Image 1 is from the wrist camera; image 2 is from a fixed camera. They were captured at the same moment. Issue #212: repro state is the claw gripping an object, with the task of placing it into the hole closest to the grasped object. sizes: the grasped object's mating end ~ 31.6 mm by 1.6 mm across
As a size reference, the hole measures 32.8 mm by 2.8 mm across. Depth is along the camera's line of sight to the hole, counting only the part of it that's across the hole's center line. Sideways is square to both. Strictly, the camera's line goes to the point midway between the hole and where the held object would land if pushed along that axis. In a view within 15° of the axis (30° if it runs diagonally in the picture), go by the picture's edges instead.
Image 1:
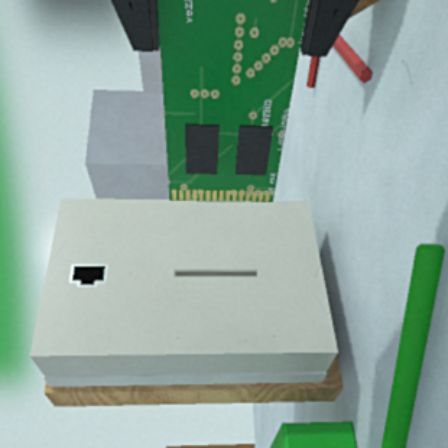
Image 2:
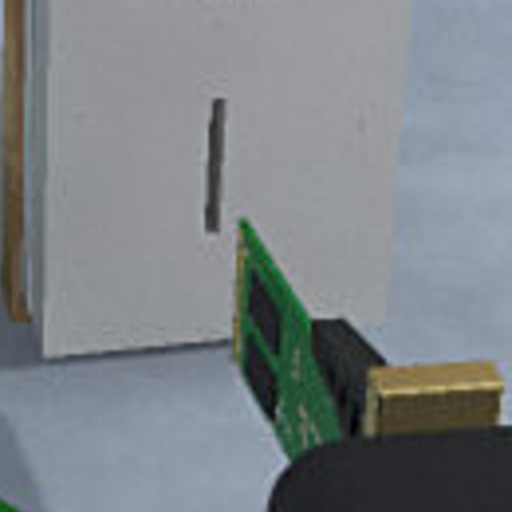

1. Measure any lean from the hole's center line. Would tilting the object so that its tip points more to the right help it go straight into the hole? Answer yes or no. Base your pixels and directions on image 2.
yes
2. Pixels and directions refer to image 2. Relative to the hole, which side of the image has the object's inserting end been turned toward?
Left
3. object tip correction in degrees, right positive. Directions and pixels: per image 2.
5
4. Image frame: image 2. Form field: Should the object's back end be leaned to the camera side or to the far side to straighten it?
The back end should be leaned 2° to the camera side.
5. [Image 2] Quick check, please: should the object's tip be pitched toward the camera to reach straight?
No
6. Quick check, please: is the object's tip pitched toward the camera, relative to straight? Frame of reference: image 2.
Yes
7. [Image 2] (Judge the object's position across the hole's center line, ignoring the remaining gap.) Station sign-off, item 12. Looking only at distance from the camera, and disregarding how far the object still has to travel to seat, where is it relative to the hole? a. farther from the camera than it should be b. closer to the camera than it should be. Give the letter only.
b
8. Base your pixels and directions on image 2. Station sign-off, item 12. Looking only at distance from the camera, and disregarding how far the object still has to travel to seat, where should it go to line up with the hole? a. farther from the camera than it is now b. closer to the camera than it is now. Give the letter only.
a
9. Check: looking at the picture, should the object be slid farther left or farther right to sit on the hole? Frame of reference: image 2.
Farther right
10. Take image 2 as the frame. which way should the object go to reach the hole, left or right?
right
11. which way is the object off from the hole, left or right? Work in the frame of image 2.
left
